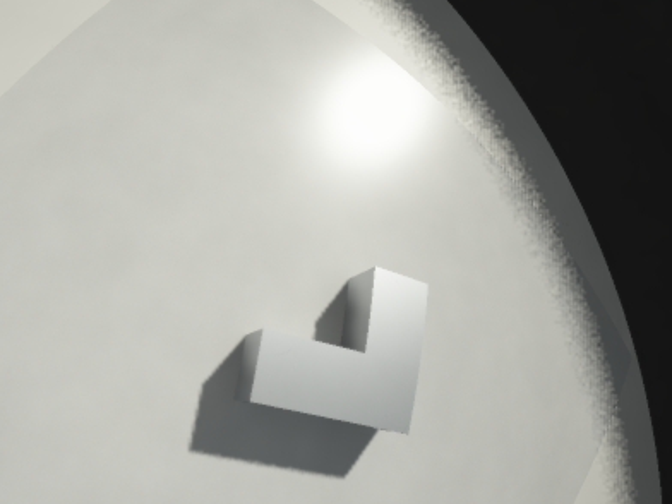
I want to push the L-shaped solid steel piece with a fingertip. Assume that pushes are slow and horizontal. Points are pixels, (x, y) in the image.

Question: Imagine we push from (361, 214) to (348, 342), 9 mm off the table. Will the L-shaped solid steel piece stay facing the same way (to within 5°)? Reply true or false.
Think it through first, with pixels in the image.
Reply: In the image, it goes mostly down.
The center of mass is at (348, 362).
The push's line passes through the center of mass.
Pushing down, through the center of mass, slides it with almost no turn.
Answer: true
